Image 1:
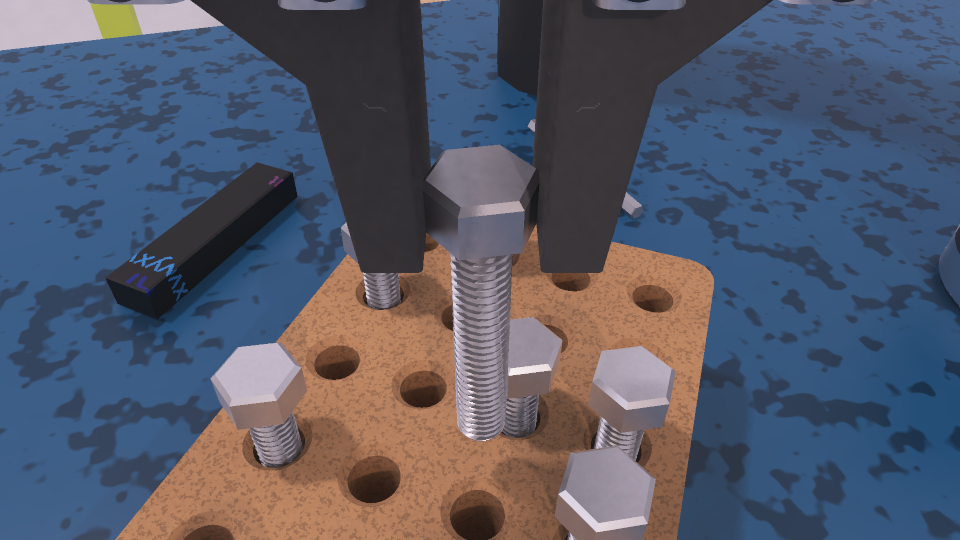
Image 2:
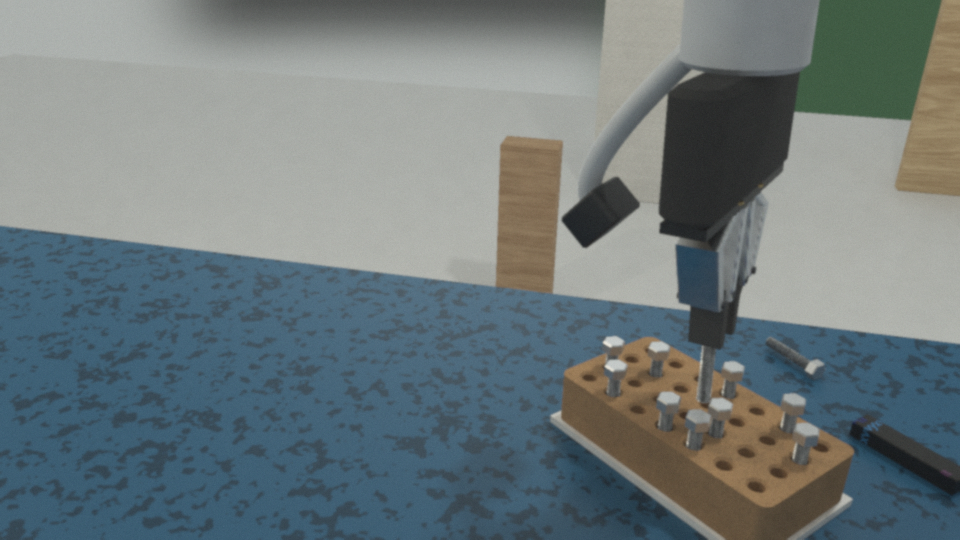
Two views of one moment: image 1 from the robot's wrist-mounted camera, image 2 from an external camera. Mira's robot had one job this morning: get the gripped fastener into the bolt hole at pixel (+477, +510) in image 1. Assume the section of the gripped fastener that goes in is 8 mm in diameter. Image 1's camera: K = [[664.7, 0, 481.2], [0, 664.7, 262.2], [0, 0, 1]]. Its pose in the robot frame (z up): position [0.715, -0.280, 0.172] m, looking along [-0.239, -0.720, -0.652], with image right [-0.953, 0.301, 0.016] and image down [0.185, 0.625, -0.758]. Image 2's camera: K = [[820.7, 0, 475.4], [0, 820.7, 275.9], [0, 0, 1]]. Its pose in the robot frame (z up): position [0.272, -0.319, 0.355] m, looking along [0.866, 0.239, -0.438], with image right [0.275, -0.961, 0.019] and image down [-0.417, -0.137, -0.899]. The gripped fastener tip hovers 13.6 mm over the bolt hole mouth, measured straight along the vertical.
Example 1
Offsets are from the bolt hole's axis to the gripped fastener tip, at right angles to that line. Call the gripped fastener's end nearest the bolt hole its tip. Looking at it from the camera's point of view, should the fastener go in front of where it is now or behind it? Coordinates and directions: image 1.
front
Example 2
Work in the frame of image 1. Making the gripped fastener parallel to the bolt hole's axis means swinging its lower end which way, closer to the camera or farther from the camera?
Closer
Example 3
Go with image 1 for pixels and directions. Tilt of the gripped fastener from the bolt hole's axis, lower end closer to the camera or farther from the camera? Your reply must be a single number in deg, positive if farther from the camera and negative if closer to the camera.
3
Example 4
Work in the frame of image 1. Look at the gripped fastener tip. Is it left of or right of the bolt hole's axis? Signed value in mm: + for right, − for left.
0
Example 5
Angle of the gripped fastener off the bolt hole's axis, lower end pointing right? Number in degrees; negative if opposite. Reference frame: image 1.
1
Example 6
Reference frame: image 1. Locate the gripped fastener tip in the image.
(481, 421)
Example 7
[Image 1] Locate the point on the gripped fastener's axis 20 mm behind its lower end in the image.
(481, 342)
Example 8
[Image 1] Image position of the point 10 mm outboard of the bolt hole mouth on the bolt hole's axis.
(478, 477)
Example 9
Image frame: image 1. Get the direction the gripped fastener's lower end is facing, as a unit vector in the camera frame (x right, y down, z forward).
[0.00, 0.72, 0.69]
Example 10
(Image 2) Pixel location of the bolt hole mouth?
(687, 414)
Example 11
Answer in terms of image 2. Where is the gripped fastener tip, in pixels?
(703, 400)
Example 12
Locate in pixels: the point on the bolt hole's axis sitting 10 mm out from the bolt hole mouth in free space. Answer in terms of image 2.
(689, 400)
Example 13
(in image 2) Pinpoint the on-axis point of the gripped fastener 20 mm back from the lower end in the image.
(706, 370)
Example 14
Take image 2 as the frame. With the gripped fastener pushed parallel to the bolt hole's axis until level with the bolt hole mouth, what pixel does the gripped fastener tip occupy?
(700, 419)
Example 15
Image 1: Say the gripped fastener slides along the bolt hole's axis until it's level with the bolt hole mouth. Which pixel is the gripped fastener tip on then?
(480, 467)
